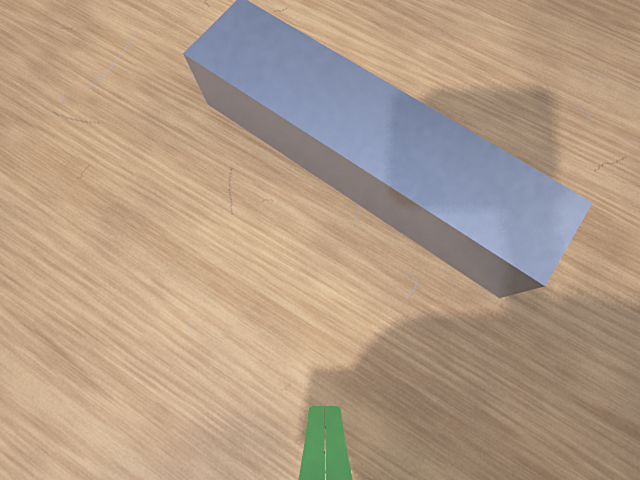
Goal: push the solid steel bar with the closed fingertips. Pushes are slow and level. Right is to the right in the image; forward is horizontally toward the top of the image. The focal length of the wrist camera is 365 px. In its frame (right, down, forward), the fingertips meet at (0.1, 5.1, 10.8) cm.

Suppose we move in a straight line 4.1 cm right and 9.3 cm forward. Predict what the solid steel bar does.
It slides, and turns counterclockwise by about 25° (seen from above).

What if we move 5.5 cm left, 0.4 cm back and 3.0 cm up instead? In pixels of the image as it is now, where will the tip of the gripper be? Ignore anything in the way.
(69, 458)

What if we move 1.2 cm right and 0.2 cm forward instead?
(365, 403)
